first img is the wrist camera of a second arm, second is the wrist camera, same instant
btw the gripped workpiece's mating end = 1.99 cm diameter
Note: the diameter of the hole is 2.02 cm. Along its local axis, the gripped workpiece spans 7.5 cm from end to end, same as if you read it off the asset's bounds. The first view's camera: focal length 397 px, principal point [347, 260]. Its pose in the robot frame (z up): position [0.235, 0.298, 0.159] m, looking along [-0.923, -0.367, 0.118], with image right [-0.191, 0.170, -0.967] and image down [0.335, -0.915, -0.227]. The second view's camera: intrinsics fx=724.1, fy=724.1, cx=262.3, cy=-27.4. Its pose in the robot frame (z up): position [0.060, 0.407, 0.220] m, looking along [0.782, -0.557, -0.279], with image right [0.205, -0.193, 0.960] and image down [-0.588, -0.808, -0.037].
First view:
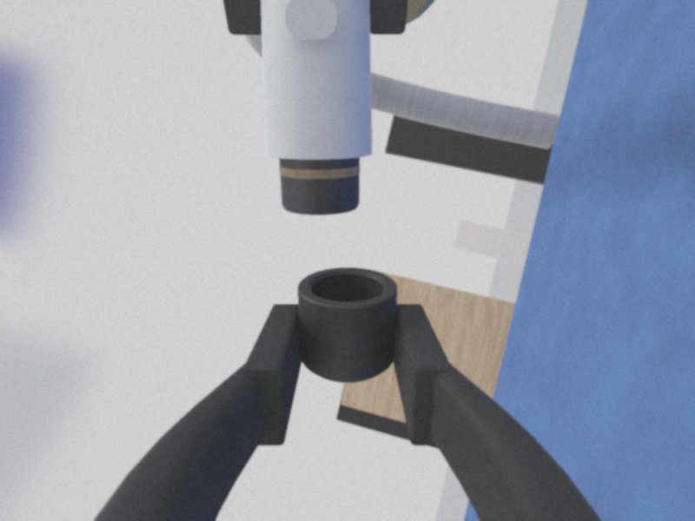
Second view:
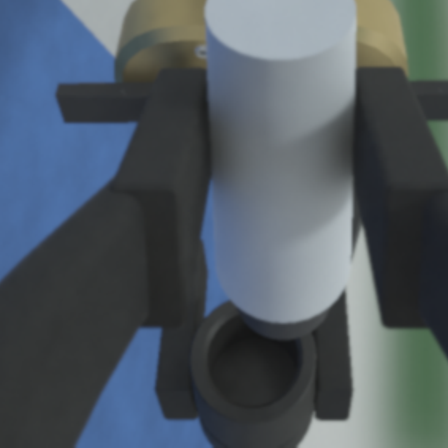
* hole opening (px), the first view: [347, 284]
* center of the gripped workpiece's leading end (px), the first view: [320, 206]
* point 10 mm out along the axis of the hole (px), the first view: [347, 250]
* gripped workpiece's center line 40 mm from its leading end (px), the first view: [316, 30]
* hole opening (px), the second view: [252, 354]
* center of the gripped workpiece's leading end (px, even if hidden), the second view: [283, 293]
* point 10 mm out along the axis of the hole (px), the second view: [251, 331]
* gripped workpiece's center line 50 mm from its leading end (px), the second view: [281, 126]
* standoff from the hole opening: 22.4 mm
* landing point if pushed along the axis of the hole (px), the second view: [283, 347]
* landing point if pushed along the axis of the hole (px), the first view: [322, 286]
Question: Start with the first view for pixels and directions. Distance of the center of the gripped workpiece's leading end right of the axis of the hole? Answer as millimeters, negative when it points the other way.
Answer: -6.9
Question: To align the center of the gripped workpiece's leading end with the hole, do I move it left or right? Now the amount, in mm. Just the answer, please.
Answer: right, 6.9 mm
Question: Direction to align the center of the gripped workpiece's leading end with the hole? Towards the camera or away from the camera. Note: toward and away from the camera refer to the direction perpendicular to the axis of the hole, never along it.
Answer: away
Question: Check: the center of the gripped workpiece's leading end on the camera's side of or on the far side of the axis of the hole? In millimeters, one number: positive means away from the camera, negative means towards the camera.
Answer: -1.2
